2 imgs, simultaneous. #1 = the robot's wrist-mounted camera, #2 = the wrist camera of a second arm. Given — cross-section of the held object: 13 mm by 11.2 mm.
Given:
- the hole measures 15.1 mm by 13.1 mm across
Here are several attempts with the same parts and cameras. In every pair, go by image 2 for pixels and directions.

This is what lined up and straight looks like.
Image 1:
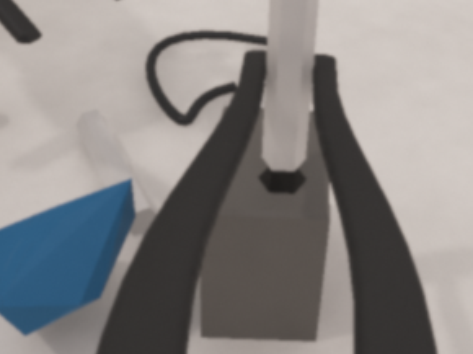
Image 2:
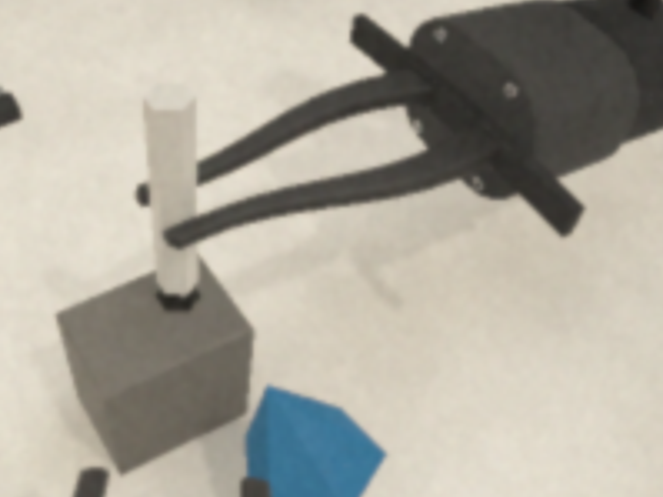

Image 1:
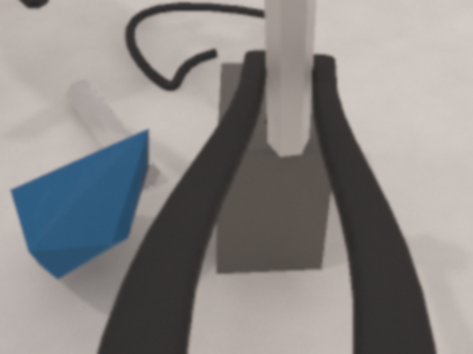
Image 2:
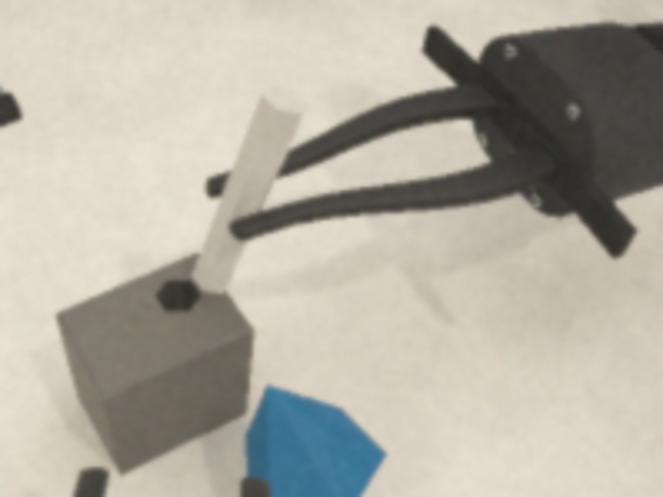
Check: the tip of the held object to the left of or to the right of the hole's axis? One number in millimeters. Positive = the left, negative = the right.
-10.7

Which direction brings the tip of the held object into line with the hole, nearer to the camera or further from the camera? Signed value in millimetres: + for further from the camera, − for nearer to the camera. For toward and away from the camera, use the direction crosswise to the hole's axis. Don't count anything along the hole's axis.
-5.1

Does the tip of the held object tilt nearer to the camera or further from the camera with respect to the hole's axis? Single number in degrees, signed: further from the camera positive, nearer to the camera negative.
-4

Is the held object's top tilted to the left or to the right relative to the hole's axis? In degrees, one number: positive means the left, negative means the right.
-15
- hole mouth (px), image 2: (178, 295)
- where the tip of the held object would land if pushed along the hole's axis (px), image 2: (211, 282)
